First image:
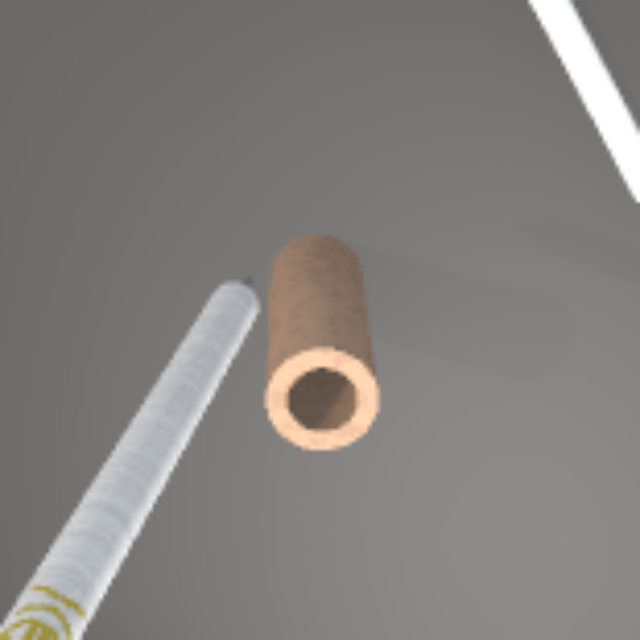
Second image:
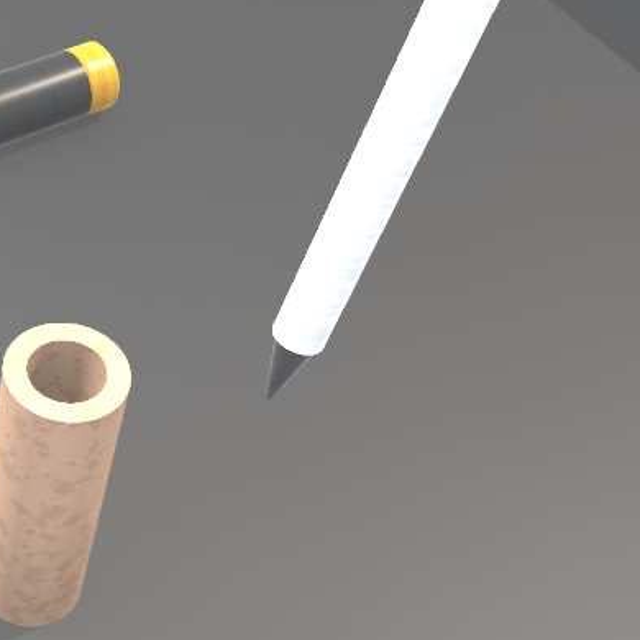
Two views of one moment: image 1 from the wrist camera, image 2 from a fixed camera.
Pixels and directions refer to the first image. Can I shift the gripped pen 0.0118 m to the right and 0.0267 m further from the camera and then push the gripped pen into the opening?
Not yet. Tilt the gripped pen's rear end 10.4° to the right, pivoting on its leading end. Then make that move, and slide it straight in.
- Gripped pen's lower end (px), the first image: (250, 277)
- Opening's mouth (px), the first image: (322, 400)
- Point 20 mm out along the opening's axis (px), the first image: (325, 453)
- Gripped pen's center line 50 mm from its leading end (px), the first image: (172, 410)
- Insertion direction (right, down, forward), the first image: [0.00, -0.25, 0.97]
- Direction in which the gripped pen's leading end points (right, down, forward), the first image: [0.18, -0.24, 0.95]
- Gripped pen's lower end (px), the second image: (268, 398)
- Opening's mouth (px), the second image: (66, 371)
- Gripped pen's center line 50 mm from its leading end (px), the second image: (413, 99)
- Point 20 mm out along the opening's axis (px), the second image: (83, 280)
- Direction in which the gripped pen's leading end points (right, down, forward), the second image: [-0.21, 0.73, 0.65]
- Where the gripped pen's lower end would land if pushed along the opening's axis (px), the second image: (251, 443)
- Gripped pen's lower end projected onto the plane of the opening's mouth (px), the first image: (252, 254)
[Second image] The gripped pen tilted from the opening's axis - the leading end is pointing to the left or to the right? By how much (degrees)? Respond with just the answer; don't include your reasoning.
Left, 5.6°
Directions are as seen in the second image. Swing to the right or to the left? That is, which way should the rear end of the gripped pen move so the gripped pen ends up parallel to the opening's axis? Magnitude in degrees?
Left, 5.6°
